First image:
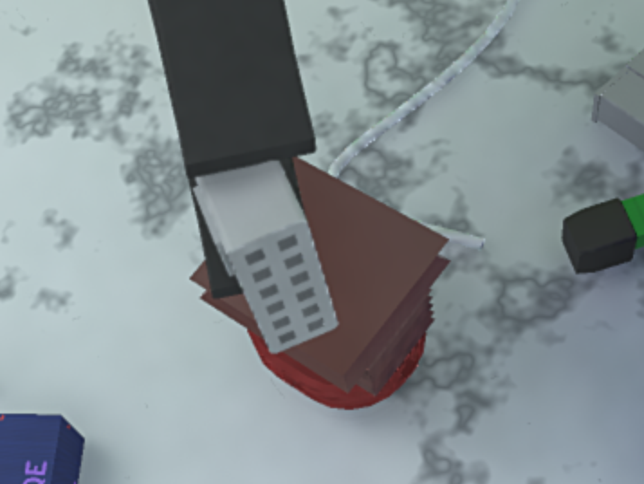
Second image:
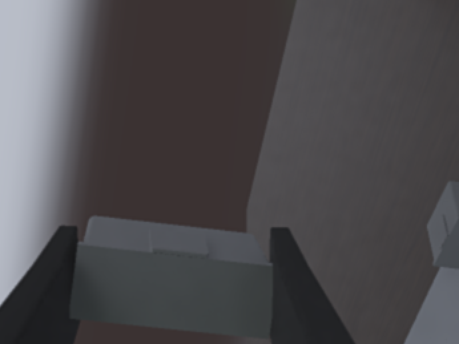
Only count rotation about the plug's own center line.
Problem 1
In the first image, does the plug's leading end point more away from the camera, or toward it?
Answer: Toward
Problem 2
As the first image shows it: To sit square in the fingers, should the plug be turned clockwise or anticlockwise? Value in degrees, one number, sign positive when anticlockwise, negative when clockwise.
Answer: -7.3
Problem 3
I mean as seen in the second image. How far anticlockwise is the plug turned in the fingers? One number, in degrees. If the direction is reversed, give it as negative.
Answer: -7.3
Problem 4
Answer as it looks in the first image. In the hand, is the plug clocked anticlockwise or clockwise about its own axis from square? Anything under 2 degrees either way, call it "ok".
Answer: Anticlockwise
